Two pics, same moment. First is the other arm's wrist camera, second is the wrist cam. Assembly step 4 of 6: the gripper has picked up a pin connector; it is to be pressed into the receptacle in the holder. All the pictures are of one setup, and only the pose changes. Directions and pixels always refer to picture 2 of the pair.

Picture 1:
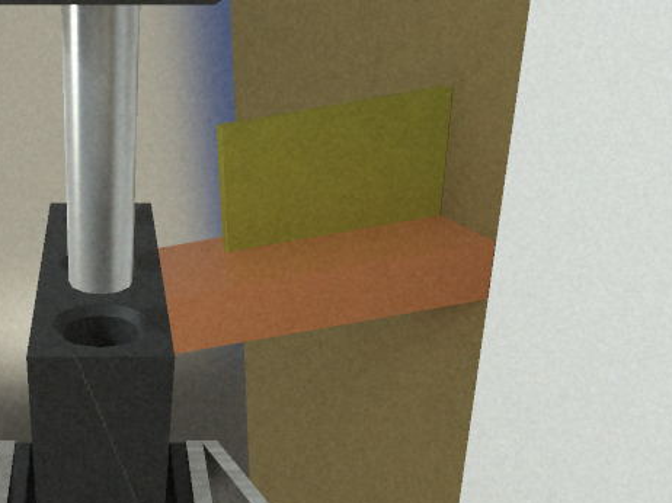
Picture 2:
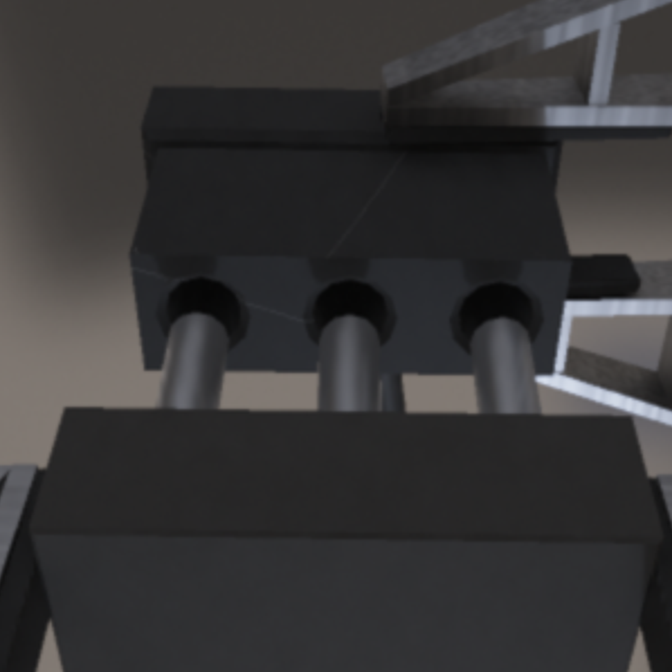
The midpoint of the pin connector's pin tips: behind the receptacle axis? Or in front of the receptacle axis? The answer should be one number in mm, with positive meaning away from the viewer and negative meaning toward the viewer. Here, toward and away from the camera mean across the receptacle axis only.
0.0

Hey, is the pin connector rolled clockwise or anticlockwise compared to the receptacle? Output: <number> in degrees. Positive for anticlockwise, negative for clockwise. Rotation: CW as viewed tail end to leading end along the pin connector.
0

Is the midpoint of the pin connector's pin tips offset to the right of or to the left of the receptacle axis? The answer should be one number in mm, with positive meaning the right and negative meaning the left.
0.0

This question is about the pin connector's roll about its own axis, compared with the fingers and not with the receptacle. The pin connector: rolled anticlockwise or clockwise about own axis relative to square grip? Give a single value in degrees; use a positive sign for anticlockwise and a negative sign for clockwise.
0

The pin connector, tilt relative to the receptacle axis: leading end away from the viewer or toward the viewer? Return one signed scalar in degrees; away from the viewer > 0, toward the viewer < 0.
0
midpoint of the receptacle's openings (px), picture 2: (349, 318)

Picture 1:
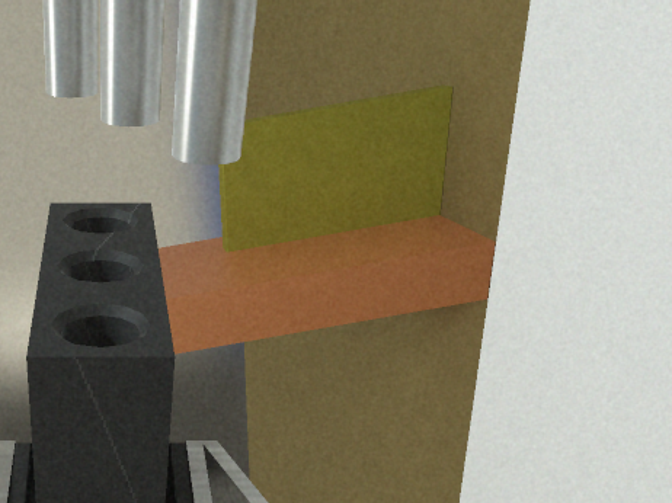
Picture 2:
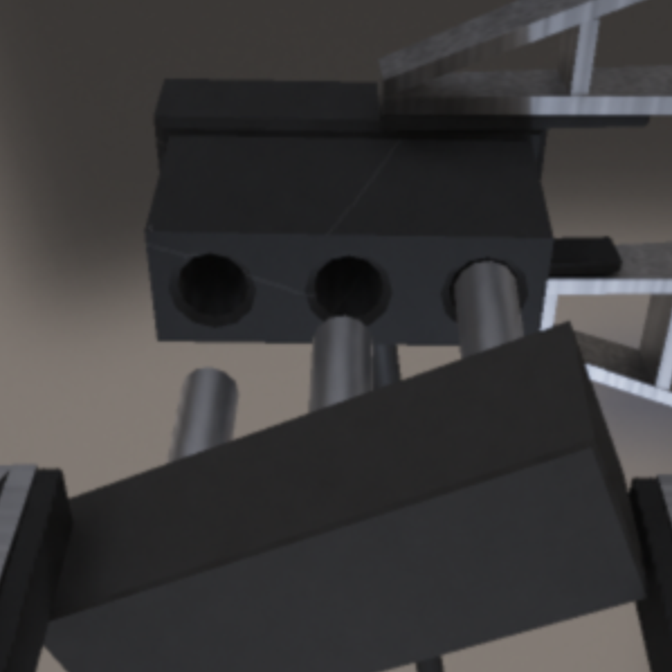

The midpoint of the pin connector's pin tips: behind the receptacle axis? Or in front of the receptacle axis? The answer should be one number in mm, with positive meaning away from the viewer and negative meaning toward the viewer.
-2.4

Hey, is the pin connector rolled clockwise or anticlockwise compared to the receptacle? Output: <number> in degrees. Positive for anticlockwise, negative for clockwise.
25

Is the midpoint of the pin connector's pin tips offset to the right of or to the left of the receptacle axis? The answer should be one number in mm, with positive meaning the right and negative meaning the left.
-0.4

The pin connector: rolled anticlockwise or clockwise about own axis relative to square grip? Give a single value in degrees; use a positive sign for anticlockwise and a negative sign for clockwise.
25

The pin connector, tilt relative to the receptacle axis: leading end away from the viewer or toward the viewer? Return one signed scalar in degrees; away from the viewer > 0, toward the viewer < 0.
0
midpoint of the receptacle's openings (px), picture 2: (348, 291)

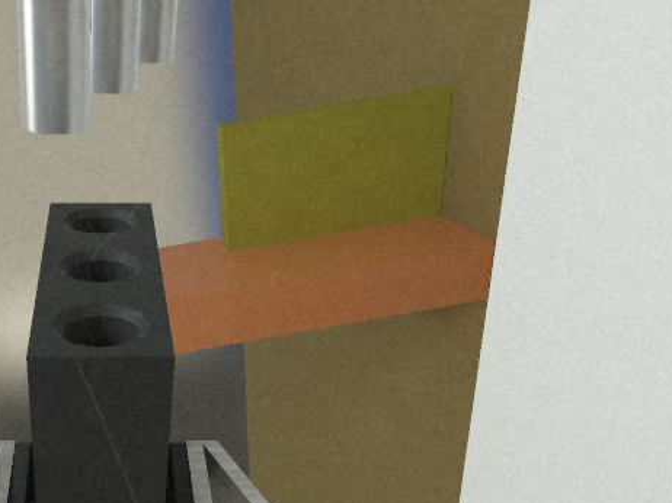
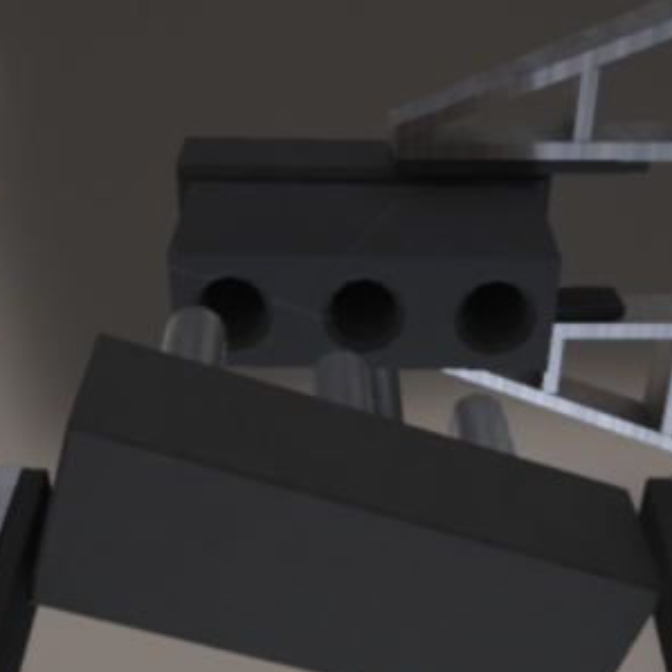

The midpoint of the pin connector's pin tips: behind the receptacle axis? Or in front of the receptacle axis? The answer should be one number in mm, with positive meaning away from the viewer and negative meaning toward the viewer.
-0.6

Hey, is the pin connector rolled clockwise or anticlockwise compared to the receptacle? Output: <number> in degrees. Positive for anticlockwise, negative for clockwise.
-18

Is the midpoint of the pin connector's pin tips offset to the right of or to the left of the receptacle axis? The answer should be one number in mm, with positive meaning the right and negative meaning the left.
-1.9

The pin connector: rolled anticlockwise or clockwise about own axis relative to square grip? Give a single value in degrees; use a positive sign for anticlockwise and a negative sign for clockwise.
-18

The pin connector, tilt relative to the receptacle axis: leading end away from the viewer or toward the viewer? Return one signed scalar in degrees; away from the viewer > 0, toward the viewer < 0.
1
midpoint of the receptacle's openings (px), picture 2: (363, 314)
